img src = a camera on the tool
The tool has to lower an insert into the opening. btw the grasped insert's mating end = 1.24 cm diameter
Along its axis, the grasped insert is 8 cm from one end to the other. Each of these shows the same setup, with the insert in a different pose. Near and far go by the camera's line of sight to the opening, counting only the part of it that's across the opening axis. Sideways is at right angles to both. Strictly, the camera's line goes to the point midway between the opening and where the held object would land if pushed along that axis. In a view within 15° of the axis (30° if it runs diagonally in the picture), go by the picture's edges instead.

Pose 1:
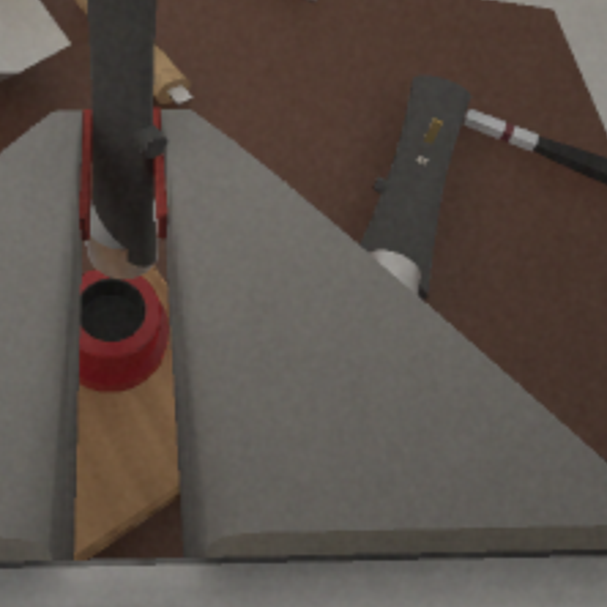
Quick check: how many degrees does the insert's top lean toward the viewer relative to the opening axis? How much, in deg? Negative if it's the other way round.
0

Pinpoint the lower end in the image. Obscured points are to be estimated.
x=123, y=249

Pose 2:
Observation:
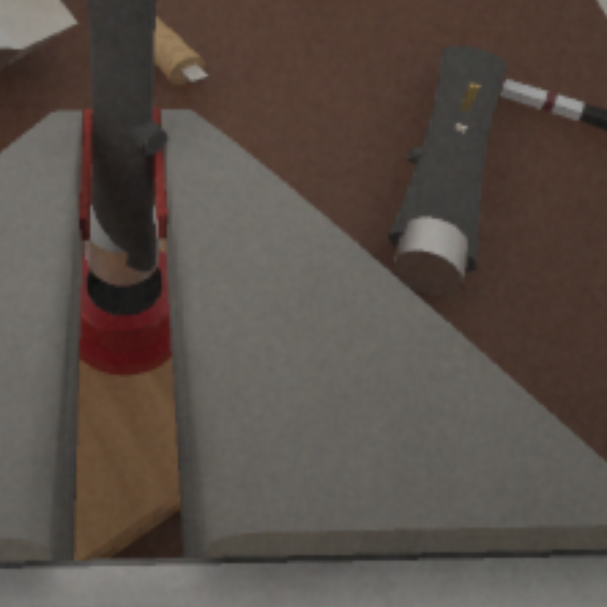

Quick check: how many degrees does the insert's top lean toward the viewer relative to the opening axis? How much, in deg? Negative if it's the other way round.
0

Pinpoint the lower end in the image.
x=123, y=255

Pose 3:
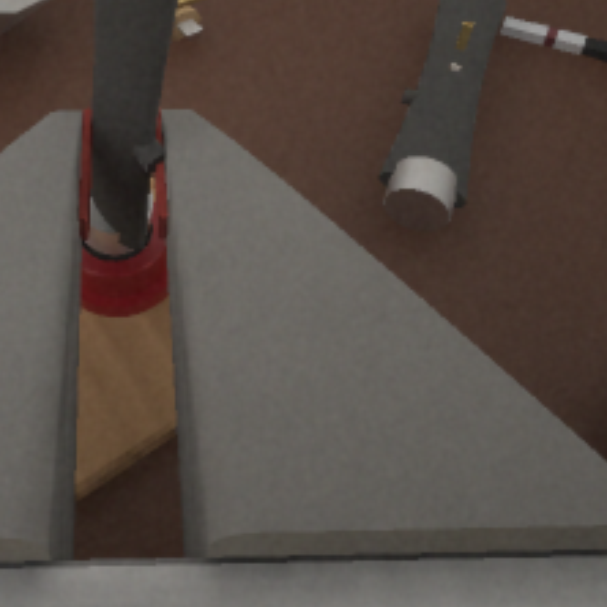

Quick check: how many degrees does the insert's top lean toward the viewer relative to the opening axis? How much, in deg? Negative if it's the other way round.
12

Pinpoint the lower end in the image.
x=114, y=223

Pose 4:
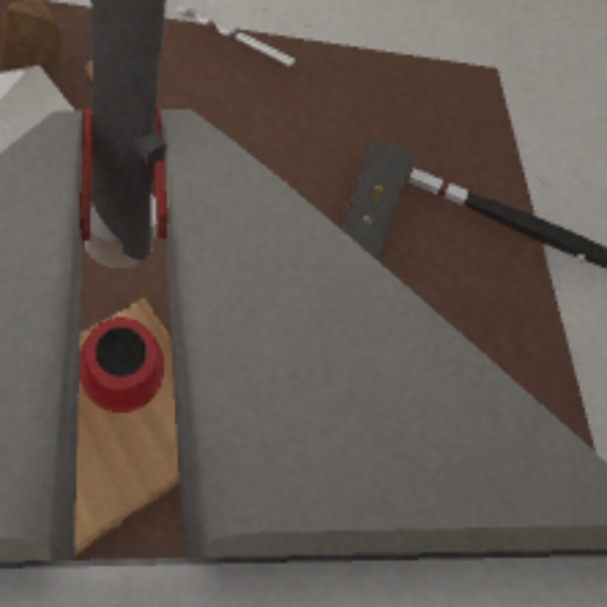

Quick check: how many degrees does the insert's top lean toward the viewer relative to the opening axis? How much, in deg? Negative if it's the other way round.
4

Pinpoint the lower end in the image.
x=118, y=237

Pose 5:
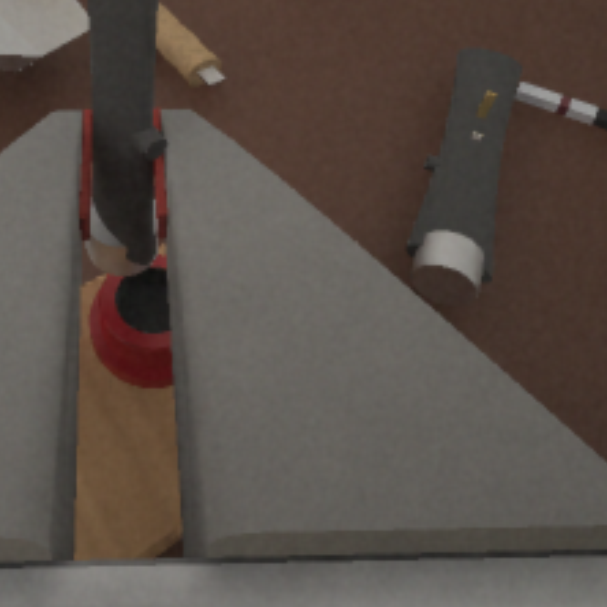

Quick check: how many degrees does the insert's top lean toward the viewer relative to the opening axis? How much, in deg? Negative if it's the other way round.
1

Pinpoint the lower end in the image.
x=123, y=245

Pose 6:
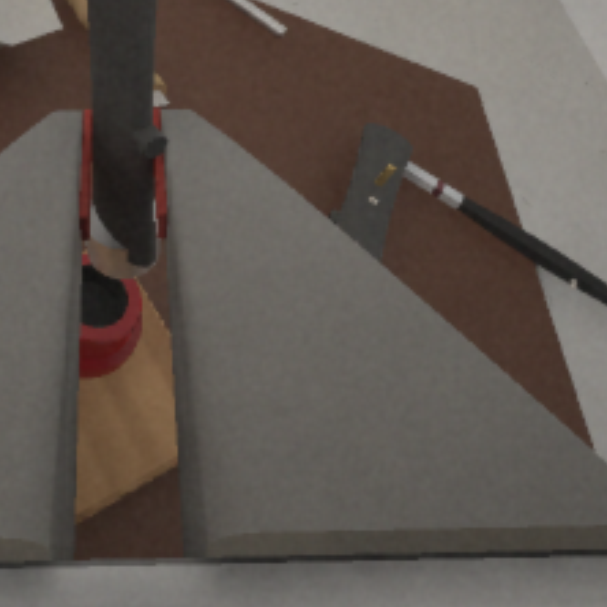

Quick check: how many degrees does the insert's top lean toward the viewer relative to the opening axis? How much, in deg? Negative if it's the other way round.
7

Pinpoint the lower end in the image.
x=123, y=249

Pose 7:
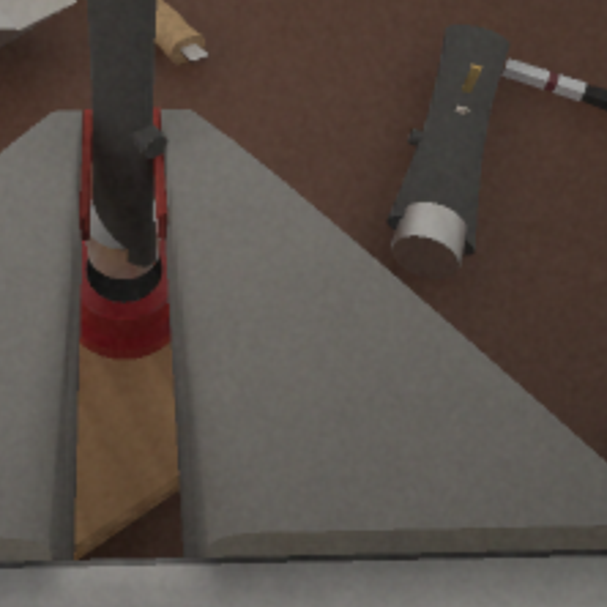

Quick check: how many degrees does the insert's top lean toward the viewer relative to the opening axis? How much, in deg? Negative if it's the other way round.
0

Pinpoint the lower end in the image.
x=123, y=249

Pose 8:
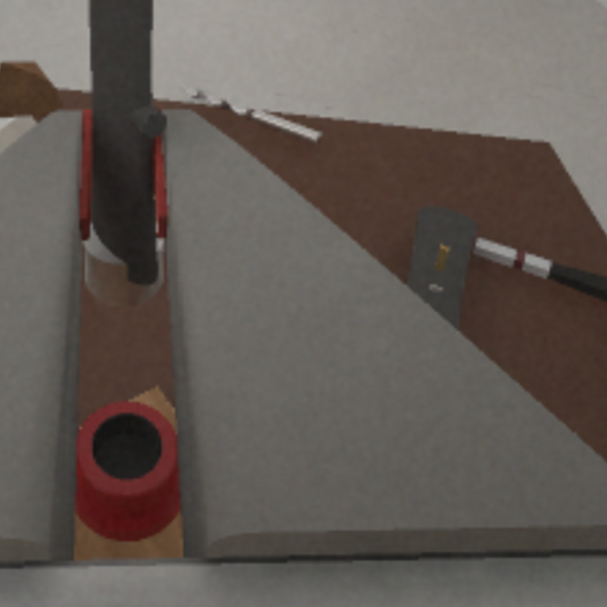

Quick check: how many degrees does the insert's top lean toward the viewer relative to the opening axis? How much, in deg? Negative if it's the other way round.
0

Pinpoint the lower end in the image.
x=124, y=279
